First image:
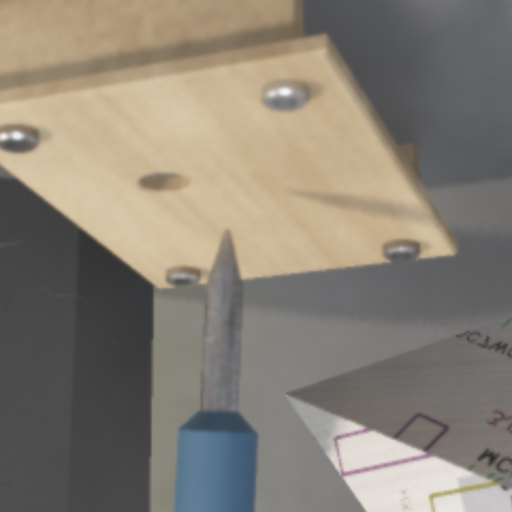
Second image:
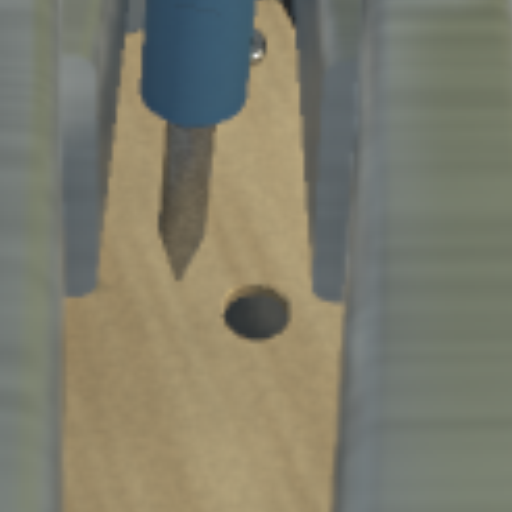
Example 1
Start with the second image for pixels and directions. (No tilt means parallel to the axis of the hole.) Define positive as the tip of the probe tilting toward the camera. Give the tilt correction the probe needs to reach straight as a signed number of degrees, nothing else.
-13
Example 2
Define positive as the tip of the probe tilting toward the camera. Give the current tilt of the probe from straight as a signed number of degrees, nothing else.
13
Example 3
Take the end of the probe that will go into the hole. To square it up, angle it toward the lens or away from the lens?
Away from the lens
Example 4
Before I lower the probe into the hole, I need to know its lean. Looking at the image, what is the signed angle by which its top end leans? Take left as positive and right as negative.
-3°
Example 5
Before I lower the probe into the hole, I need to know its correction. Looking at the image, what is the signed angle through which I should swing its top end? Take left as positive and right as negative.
3°
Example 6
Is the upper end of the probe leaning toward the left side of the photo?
No
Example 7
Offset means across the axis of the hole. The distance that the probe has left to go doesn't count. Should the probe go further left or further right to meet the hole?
right
